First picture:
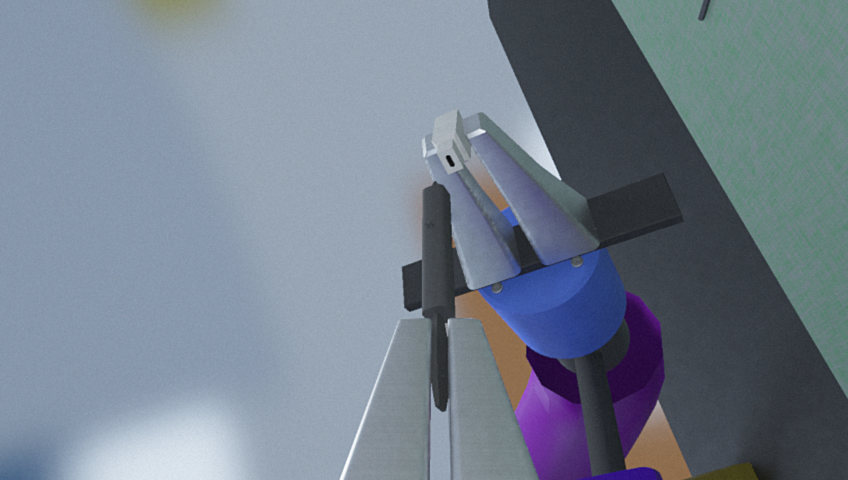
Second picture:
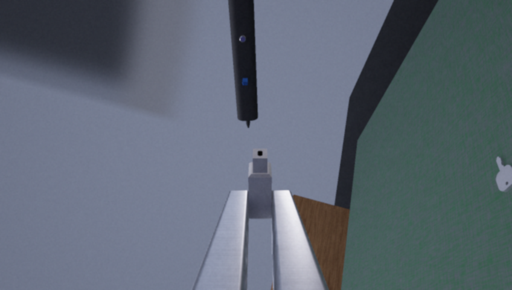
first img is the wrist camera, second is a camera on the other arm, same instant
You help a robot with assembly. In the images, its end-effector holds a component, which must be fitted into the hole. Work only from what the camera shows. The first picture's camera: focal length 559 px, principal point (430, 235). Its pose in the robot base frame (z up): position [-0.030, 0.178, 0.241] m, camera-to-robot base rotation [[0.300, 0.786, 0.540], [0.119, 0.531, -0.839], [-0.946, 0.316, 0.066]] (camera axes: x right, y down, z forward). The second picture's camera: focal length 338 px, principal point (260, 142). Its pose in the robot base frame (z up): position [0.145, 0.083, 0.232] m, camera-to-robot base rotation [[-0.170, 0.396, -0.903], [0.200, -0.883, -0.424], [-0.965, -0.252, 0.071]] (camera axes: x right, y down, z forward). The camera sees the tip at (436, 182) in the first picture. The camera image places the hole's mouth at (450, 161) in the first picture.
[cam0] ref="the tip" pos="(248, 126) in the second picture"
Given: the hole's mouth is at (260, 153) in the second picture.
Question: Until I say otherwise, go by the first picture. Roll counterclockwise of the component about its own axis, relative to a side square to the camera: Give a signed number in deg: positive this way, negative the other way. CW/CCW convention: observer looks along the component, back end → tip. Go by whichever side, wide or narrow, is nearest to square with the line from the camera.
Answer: +27
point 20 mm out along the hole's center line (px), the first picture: (446, 197)
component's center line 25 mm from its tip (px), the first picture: (437, 251)
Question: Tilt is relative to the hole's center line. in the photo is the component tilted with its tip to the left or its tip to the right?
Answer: left
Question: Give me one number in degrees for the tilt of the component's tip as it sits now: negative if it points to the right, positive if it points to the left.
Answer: +6°
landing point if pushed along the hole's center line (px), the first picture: (438, 165)
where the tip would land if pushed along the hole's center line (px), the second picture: (248, 153)
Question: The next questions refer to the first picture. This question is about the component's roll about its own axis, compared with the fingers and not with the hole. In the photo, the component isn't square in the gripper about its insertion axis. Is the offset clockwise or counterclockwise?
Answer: Counterclockwise
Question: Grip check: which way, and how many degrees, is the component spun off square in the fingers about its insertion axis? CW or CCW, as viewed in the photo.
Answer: CCW 28°
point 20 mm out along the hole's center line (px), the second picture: (260, 96)
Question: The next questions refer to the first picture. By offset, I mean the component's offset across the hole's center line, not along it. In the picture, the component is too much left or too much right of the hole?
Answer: Too much left
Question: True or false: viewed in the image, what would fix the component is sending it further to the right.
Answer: True
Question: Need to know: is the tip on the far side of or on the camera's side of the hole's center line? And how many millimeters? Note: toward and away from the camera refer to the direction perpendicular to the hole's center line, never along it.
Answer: 2.1 mm to the far side
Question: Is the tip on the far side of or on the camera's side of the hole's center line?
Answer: far side
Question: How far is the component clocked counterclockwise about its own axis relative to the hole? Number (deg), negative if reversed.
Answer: +1
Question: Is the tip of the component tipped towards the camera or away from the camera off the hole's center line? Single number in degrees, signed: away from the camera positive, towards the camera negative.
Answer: -12
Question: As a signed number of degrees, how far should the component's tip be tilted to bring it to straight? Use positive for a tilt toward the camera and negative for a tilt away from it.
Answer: -12°
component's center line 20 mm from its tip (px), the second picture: (245, 70)
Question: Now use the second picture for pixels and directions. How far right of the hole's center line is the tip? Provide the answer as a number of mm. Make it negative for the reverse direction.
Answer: -3.8
